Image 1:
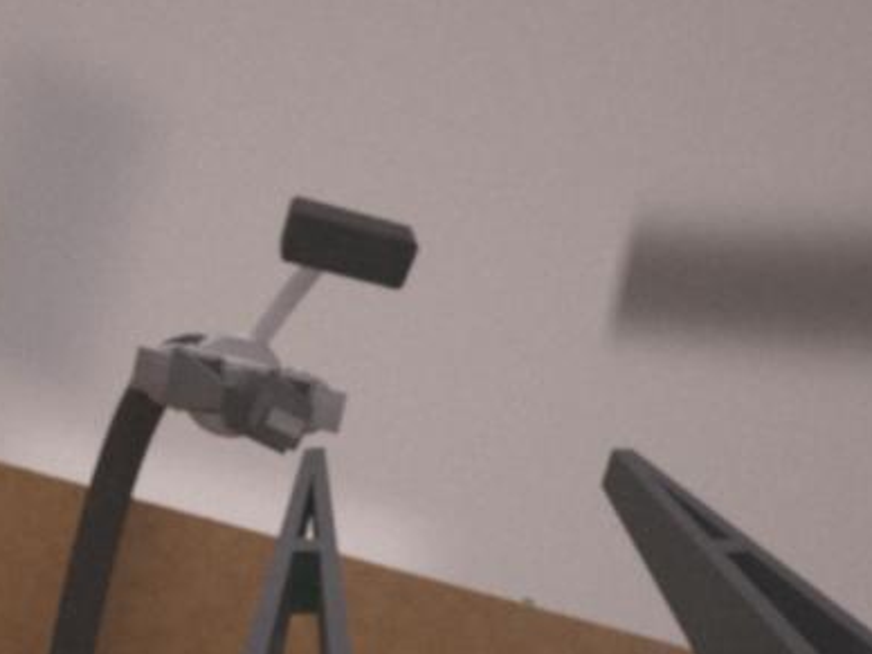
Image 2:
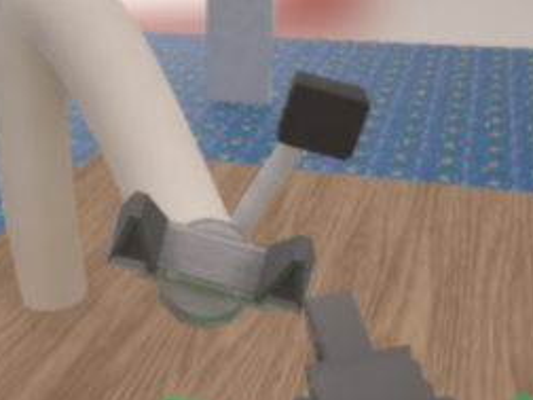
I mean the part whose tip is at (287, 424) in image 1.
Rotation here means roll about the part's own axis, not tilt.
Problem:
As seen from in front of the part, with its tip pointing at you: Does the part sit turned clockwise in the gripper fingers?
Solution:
yes
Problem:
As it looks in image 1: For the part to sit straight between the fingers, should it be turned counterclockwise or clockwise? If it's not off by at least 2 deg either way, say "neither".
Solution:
counterclockwise
